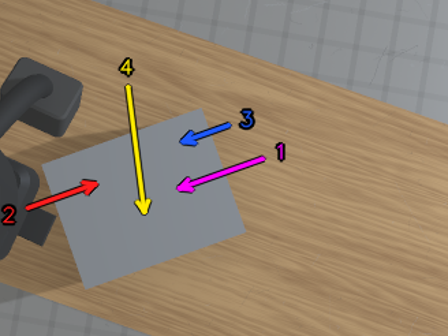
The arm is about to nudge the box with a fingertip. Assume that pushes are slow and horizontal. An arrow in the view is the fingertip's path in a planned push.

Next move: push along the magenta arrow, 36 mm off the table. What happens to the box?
It slides along with almost no turn.
